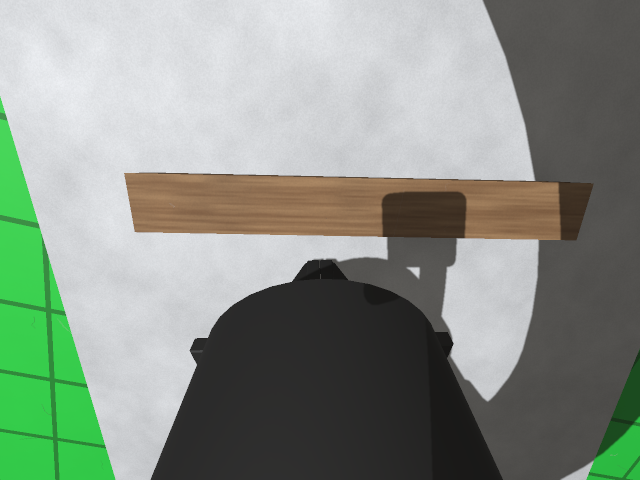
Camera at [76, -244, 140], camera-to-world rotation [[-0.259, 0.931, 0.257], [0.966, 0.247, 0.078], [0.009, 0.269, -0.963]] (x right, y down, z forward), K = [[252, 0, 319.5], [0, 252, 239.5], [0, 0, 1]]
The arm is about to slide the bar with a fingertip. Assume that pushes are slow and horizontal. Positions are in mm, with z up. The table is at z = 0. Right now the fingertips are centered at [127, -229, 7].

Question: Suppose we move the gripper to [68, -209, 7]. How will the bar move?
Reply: It slides along with almost no turn.
